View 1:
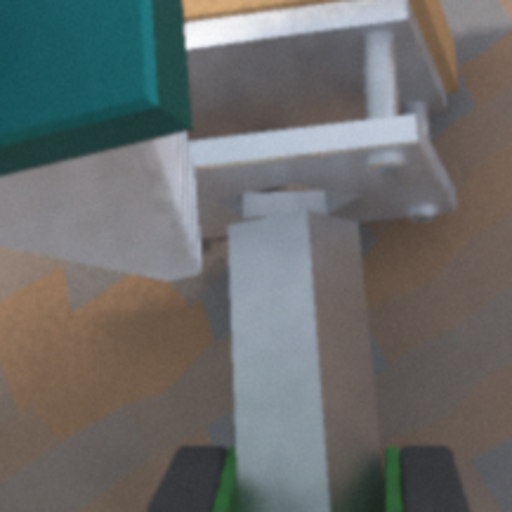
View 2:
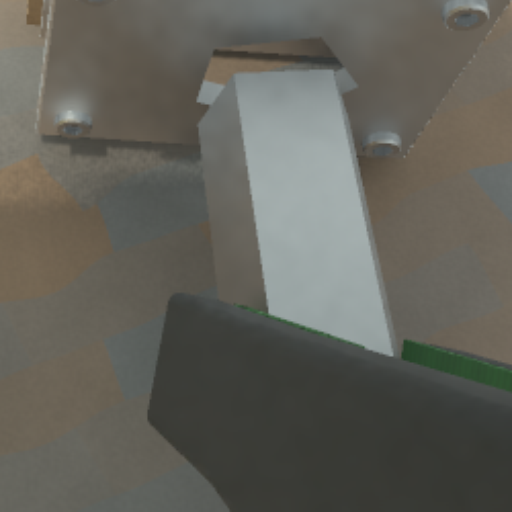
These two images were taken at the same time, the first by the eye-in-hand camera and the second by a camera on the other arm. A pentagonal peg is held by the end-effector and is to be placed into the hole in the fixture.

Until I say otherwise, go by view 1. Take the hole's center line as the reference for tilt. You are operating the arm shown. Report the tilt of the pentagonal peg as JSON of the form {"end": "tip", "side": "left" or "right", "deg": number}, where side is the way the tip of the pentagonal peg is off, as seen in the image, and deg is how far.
{"end": "tip", "side": "left", "deg": 2}
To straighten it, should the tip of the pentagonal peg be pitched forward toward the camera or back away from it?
The tip should be pitched forward toward the camera.
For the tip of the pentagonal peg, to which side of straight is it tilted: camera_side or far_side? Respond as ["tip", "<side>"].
["tip", "far_side"]
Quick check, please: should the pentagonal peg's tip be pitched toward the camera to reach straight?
Yes
